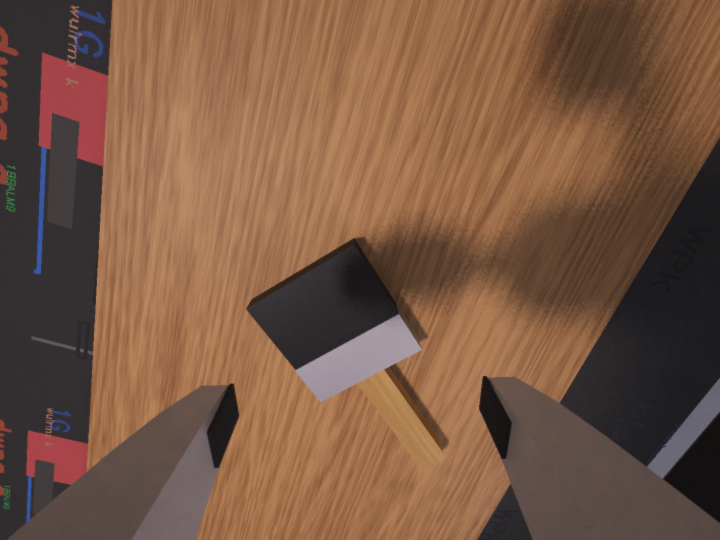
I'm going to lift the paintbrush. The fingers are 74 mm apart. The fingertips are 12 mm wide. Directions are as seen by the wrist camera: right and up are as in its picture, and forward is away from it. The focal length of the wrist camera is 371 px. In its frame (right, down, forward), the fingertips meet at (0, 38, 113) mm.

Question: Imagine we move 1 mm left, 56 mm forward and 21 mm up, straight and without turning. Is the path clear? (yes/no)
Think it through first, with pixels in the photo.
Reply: Path of the gripper's tip: (359, 395) to (356, 307)
Height above the table: 96 mm to 36 mm
Nothing is in the way.
Answer: yes

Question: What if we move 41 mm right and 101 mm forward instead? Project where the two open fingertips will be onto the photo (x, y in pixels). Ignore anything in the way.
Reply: (366, 338) and (494, 334)

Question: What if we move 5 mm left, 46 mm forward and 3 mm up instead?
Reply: (260, 355) and (433, 350)

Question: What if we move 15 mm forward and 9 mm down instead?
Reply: (251, 411) and (465, 404)

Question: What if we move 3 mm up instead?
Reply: (237, 389) and (481, 382)
